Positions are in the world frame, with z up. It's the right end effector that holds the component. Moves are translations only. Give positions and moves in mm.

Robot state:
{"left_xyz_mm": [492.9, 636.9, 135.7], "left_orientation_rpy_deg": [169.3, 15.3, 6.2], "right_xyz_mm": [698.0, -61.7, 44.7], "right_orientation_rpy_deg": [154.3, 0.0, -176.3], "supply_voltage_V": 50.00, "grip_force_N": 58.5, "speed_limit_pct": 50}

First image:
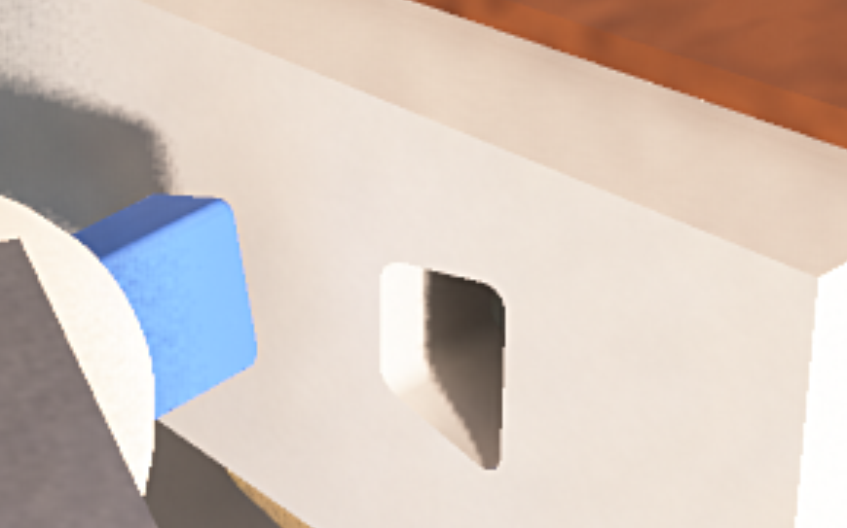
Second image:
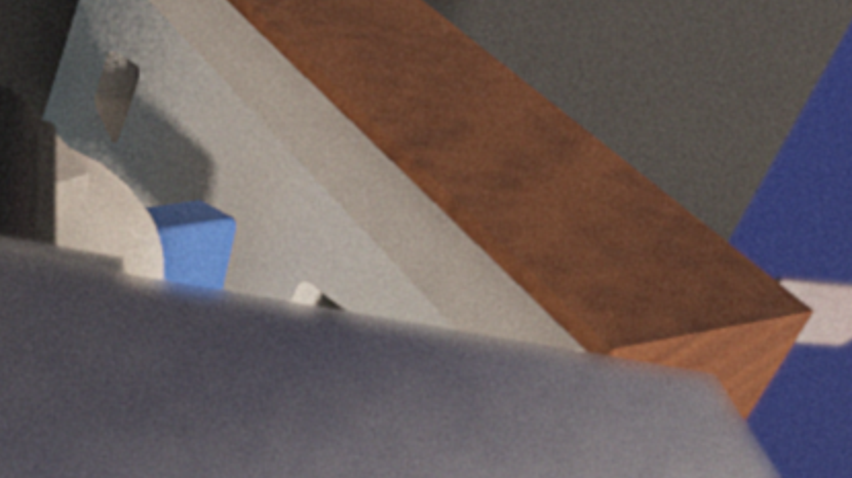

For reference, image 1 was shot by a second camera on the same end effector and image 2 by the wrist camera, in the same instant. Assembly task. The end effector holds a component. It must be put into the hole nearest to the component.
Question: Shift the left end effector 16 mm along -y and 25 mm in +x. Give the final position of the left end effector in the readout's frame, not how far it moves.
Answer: [517.9, 620.9, 135.7]
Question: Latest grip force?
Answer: 58.5 N
